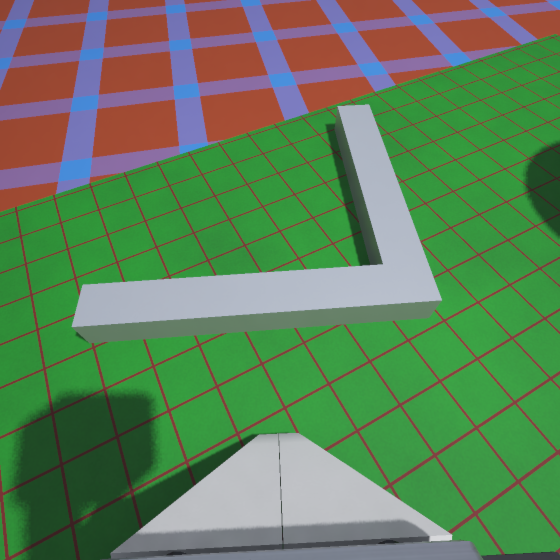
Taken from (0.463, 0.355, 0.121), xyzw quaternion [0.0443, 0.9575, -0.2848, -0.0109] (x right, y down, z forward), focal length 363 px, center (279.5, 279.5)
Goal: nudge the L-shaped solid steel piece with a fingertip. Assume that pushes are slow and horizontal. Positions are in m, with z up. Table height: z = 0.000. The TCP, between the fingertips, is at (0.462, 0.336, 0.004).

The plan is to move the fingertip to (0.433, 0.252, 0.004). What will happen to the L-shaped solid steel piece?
It slides along with almost no turn.
